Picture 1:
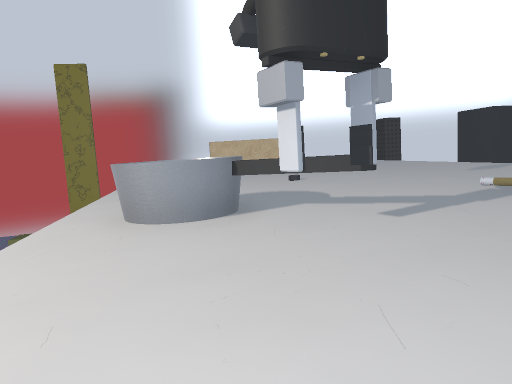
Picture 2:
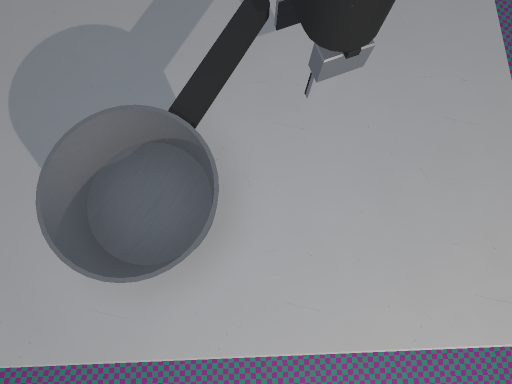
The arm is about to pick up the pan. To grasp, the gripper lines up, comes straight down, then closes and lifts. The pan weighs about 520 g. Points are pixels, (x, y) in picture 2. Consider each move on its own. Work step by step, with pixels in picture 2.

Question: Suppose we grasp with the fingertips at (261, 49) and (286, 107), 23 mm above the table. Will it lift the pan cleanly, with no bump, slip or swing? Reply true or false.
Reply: Way in: a finger hits the pan at (255, 27).
Answer: false

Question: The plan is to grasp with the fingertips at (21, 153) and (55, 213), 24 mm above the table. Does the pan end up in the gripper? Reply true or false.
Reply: Way in: a finger hits the pan at (37, 203).
Answer: false
